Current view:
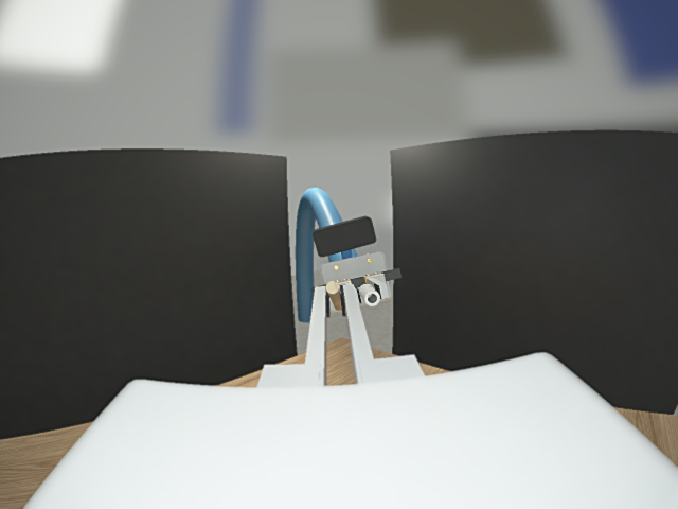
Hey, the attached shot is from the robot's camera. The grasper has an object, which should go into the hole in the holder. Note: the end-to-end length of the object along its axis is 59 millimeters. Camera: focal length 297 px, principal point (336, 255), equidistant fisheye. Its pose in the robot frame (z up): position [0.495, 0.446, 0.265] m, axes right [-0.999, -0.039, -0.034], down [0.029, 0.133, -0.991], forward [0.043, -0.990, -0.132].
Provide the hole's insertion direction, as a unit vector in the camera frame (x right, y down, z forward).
[-0.01, 0.01, 1.00]

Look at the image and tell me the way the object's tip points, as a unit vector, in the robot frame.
[0.00, -0.91, -0.42]

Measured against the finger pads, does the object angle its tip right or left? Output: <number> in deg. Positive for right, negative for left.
3

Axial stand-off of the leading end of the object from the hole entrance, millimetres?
Hard to tell when looking along the axis: about 0 to 16 mm. A look from the side would help.

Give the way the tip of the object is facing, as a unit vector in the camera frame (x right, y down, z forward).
[0.05, 0.30, 0.95]

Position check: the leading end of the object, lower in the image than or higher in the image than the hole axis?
lower

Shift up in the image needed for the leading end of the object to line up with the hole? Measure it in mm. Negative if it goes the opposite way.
3.9

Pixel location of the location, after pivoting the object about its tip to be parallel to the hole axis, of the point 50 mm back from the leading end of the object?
(341, 324)

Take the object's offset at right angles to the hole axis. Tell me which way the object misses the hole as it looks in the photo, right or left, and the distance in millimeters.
Left, 21.0 millimeters

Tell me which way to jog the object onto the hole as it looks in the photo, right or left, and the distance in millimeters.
Right, 21.0 millimeters

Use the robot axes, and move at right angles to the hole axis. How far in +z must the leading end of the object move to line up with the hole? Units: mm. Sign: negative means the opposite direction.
3.1

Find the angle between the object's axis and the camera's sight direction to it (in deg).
8°

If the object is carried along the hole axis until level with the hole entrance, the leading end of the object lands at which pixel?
(338, 305)

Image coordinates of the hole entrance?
(372, 298)

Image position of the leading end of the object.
(338, 306)

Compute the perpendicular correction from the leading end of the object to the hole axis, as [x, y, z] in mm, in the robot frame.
[-21.1, -1.7, 3.1]

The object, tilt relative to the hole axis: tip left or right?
right

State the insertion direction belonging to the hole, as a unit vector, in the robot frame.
[0.06, -0.99, -0.14]

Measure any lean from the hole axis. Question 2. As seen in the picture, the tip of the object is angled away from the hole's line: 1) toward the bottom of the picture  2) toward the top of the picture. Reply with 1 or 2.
1

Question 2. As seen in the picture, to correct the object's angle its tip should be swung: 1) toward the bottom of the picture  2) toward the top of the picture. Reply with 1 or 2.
2
